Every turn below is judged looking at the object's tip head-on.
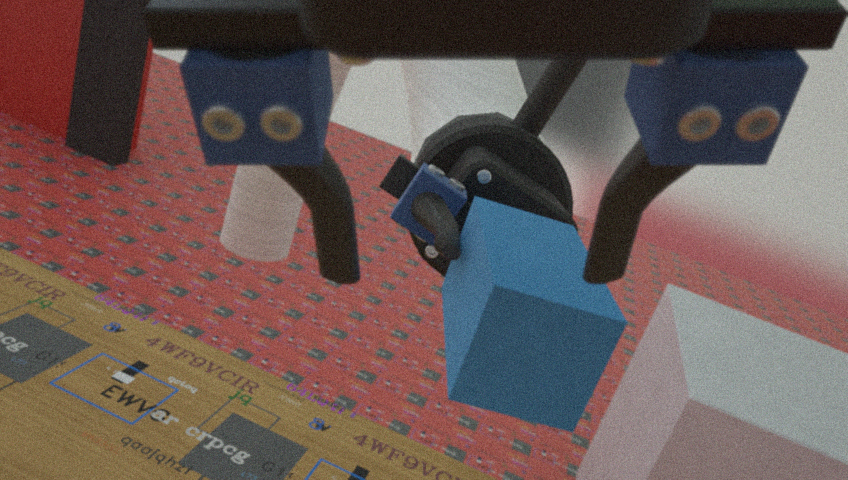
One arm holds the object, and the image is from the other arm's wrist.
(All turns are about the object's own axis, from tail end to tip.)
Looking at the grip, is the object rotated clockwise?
No
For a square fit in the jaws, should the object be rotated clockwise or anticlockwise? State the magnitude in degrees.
Clockwise, 16°
